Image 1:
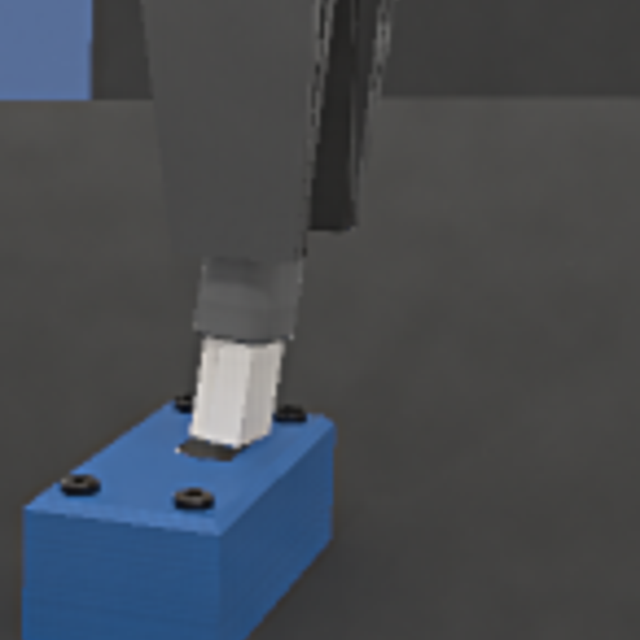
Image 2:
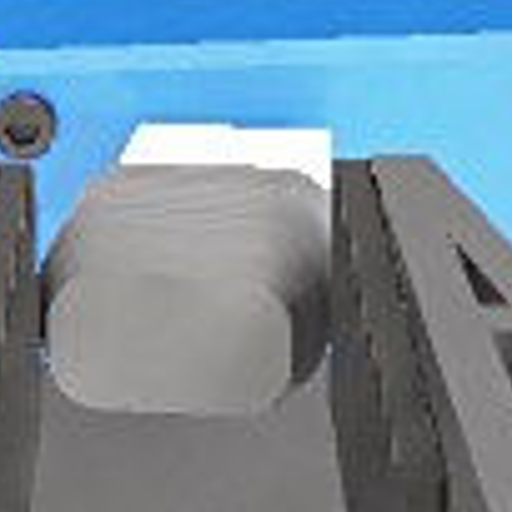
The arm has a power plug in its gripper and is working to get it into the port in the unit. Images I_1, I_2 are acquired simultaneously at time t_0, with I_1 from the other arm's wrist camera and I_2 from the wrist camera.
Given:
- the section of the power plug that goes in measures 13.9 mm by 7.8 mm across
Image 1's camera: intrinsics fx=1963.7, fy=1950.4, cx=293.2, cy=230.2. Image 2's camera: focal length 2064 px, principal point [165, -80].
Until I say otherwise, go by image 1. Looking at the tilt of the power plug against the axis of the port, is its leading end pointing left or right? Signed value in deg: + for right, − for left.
-7

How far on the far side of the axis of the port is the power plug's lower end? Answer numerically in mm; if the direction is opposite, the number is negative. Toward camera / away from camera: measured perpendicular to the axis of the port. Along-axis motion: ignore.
-0.5

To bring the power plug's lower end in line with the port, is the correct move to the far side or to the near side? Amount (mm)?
far side, 0.5 mm

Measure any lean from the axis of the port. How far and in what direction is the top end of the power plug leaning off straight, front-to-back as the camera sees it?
6° away from the camera

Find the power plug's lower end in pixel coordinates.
[227, 436]

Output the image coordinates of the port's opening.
[216, 443]

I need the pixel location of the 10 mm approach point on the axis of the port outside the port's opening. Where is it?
[218, 376]

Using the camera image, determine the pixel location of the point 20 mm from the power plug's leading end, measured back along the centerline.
[249, 298]

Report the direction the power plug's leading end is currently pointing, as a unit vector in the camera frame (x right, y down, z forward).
[-0.15, 0.99, 0.08]

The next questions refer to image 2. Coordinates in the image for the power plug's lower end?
[231, 175]

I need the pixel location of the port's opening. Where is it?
[231, 189]

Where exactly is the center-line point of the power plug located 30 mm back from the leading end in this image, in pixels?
[179, 315]

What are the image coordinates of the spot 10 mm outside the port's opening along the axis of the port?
[235, 240]

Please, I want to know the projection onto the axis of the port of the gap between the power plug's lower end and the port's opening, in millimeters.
1.4 mm

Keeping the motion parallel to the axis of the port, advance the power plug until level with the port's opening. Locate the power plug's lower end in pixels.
[231, 169]

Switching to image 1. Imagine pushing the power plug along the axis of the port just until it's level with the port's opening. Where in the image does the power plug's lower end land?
[227, 445]
